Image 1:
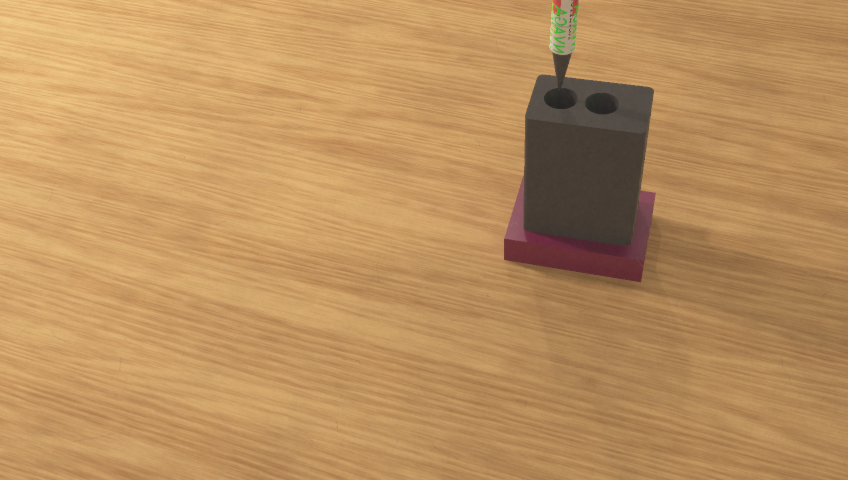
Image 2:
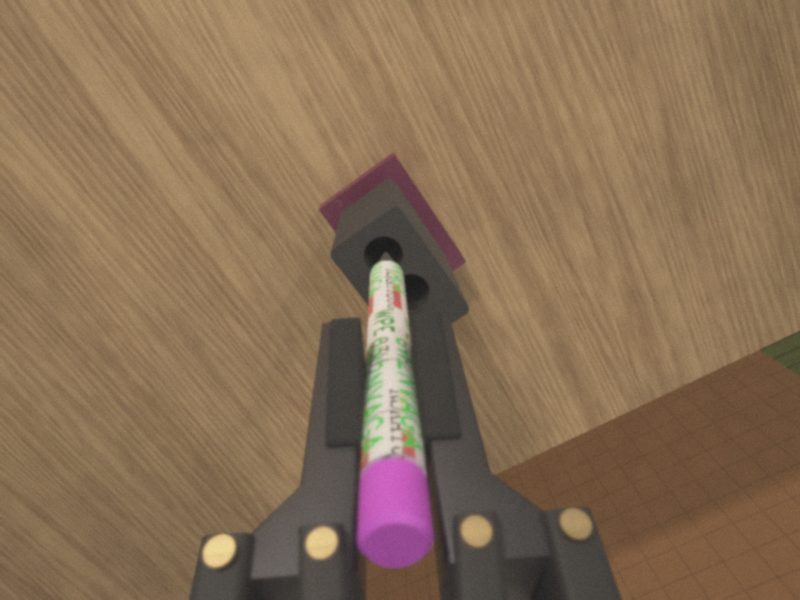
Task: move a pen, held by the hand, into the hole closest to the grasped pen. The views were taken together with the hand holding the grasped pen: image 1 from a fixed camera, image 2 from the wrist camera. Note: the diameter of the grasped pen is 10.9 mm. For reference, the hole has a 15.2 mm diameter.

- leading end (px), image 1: (559, 90)
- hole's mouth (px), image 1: (560, 98)
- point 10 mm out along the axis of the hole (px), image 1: (561, 80)
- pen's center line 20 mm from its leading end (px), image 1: (561, 54)
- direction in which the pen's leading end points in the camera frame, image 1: [0.05, 0.66, 0.75]
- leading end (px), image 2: (385, 253)
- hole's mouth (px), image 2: (383, 255)
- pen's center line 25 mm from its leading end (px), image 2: (386, 277)
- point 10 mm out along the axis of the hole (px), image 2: (384, 263)
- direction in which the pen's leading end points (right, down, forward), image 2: [-0.04, -0.41, 0.91]
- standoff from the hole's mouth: 3 mm
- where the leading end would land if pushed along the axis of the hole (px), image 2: (385, 250)
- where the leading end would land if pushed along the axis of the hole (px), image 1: (559, 95)

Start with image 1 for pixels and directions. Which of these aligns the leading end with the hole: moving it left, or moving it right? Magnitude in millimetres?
1 mm right

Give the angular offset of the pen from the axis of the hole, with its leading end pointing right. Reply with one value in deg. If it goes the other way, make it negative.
-1

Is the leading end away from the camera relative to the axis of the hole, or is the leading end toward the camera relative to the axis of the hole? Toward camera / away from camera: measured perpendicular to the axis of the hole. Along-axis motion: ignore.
away

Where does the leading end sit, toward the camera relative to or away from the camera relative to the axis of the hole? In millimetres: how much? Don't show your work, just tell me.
2 mm away

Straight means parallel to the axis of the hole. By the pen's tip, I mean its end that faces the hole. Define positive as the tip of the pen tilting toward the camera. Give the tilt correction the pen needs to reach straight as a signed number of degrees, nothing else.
2
